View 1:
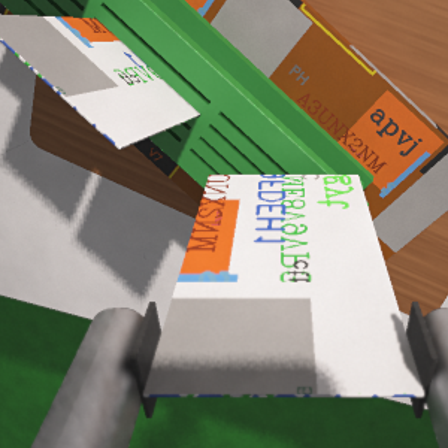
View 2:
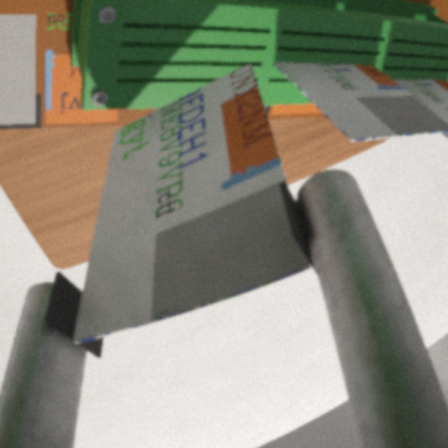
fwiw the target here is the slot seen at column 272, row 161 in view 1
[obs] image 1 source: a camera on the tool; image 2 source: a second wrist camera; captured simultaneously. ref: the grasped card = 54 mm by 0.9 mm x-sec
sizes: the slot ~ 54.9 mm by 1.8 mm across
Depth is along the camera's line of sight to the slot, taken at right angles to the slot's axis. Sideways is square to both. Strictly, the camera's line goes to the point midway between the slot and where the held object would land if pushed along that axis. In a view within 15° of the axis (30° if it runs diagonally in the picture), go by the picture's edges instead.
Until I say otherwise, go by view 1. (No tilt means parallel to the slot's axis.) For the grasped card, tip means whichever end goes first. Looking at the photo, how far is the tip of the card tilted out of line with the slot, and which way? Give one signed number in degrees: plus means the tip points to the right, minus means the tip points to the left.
-14.0°

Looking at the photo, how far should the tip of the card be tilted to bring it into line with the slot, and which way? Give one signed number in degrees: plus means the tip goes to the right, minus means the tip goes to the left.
14.0°

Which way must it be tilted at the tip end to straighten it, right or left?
right

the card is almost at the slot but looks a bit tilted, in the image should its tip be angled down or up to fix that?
its tip should be angled down.

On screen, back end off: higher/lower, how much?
Lower, 11.3°

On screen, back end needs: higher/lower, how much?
Higher, 11.3°

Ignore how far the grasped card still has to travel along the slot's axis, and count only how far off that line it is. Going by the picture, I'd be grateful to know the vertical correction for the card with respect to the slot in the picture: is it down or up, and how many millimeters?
Up, 2 mm

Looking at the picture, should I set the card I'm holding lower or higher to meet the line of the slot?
higher

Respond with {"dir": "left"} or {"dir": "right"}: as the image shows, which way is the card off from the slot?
{"dir": "right"}

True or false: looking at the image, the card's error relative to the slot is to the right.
True

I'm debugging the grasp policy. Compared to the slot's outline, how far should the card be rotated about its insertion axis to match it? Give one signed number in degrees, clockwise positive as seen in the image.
39.3°

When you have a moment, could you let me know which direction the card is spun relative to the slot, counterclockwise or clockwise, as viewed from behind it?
Counterclockwise
